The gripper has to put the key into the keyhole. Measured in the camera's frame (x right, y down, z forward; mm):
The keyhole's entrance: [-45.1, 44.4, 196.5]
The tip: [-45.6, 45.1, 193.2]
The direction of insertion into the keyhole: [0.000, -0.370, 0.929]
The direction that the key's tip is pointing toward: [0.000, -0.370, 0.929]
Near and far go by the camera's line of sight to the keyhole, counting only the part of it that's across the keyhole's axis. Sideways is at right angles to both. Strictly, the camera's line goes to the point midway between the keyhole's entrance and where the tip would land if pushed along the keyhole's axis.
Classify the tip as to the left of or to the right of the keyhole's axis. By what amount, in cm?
left, 0.07 cm
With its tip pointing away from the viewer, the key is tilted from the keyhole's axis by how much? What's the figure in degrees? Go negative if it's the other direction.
0
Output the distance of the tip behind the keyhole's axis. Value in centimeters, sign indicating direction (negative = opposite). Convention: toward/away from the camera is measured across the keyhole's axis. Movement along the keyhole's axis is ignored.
-0.04
